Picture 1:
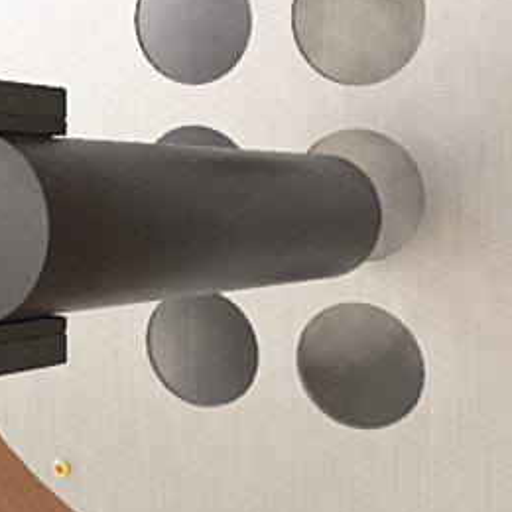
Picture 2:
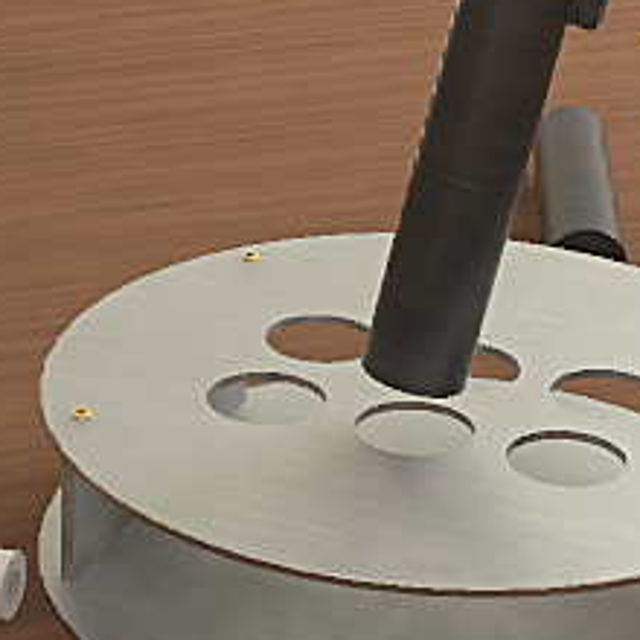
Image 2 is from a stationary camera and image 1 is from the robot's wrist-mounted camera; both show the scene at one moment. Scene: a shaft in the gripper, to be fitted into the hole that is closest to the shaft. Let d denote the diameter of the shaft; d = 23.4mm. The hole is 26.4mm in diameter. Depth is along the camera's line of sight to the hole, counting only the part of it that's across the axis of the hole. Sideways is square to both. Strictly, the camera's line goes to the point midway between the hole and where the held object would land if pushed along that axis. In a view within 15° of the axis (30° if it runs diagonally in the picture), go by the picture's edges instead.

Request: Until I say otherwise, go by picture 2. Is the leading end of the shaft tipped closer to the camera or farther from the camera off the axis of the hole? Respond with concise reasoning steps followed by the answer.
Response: If it were straight, the shaft would be seen about 65° from end-on
It's seen about 67° from end-on
Its rear end leans 67 - 65 = 2° farther from the camera, so its leading end points closer to the camera
Final answer: Closer

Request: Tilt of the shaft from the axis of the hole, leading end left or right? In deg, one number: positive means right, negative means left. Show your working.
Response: Leading end at [413, 373]
50 mm back along its center line: [470, 163]
If it were straight, that would be at [427, 159]
The difference has a component of 43.6 px right
At about 4.74 px/mm, that's 43.6 / 4.74 = 9.2 mm
Its rear end leans asin(9.2 / 50) = 11° that way, so its leading end points left
Final answer: -11

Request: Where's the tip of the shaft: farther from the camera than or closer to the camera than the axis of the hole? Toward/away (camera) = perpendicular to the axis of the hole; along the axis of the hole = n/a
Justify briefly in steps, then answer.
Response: Picture 2: leading end at [413, 373], hole at [415, 427]
Picture 1: leading end at [322, 216], hole at [357, 195]
Let g be the gap along the axis, d the offset away from picture 2's camera, and s the offset to the right in picture 2
s ≈ -1.2 mm
In picture 2 it looks 11.7 mm out along the axis: 0.89 g + 0.45 d = 11.7
In picture 1 it looks 7.6 mm out along the axis: 0.35 g + 0.91 d - 0.21 s = 7.6
Solving: g = 11.3 mm, d = 3.7 mm
Final answer: Farther
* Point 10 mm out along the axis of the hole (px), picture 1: [341, 204]
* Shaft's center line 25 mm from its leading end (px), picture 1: [261, 218]
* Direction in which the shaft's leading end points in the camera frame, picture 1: [0.56, 0.00, 0.83]
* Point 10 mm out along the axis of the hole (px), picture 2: [417, 386]
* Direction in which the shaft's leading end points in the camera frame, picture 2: [-0.27, 0.91, 0.32]
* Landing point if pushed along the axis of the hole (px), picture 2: [410, 419]
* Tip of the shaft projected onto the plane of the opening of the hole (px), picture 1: [342, 206]
